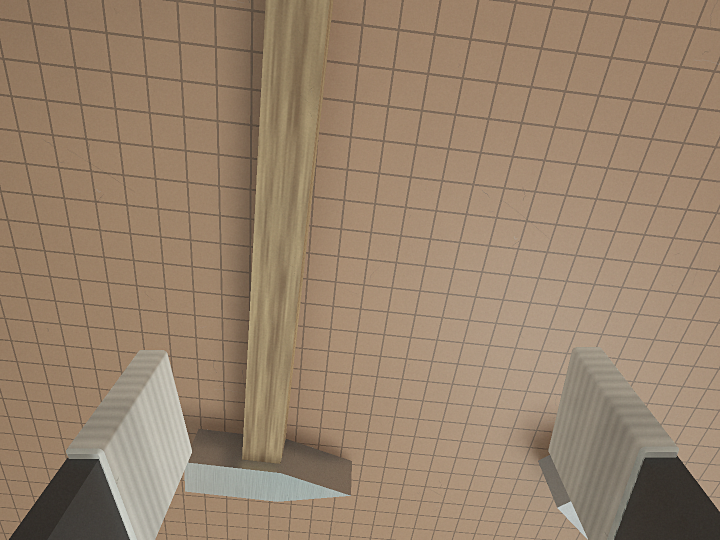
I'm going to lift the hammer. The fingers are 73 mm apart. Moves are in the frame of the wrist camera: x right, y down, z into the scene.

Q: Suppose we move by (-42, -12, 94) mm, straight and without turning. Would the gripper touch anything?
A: No

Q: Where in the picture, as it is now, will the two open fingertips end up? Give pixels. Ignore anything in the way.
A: (167, 304) and (349, 303)

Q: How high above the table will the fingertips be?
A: 17 mm

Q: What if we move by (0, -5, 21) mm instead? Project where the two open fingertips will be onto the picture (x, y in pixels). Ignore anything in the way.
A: (215, 359) and (520, 357)

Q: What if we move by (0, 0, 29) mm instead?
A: (225, 370) and (508, 368)

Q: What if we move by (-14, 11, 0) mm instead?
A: (107, 460) and (483, 459)

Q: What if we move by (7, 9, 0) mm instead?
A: (217, 447) and (594, 446)

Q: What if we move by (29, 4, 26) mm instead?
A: (335, 390) and (627, 388)
